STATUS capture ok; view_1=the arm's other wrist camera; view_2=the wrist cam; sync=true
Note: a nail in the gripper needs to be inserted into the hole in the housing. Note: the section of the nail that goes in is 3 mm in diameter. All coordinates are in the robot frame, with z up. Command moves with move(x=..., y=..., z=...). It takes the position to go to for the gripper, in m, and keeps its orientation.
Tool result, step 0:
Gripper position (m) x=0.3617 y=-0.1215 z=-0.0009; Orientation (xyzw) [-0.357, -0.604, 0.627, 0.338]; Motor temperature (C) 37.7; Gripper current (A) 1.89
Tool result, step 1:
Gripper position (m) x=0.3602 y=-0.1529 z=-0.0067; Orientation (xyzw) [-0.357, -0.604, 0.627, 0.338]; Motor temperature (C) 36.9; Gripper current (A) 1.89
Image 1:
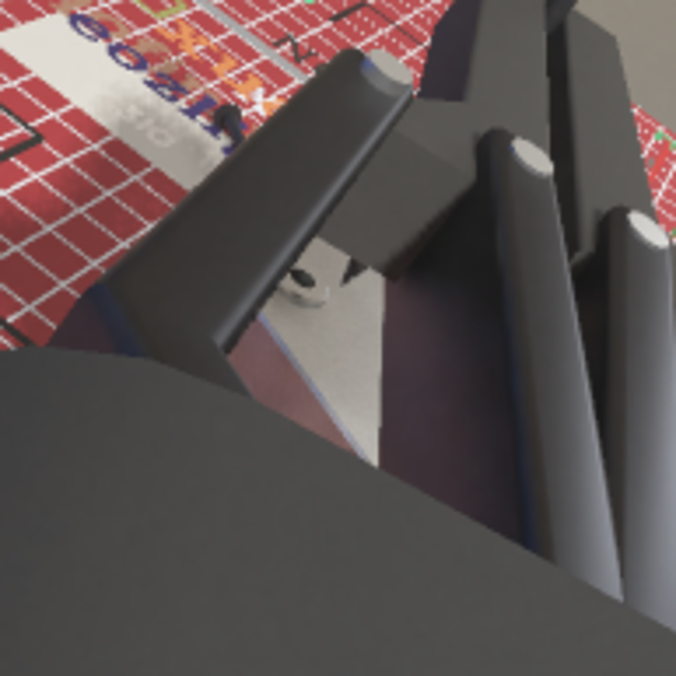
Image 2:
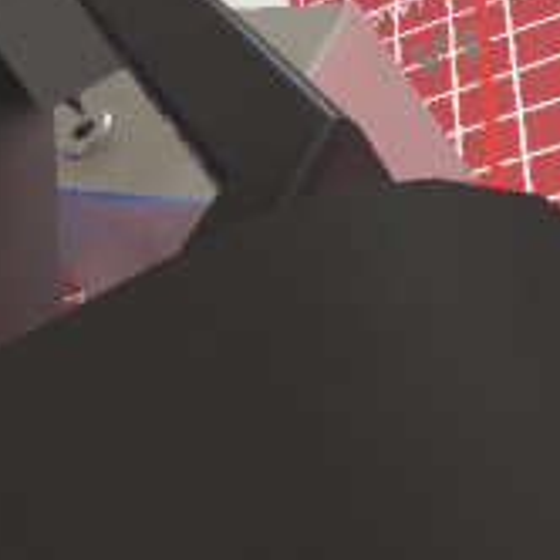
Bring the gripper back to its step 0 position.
move(x=0.3617, y=-0.1215, z=-0.0009)
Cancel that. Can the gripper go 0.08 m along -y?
move(x=0.3602, y=-0.2329, z=-0.0067)
